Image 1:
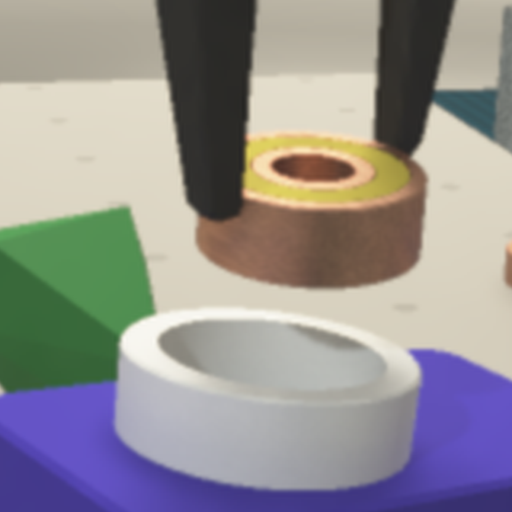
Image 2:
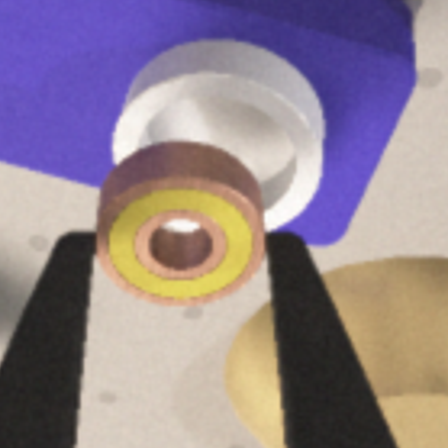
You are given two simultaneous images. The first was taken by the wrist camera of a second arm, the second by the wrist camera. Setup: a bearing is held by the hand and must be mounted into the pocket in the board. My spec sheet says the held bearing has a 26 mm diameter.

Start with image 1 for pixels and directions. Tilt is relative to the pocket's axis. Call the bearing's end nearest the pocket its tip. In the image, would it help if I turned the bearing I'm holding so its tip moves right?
No
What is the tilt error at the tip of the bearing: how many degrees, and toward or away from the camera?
8.4° away from the camera
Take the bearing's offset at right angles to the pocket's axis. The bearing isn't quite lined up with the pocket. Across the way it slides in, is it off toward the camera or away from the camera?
away
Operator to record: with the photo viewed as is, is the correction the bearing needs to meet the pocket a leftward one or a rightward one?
Leftward
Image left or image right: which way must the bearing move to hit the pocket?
Image left
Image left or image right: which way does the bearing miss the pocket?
Image right
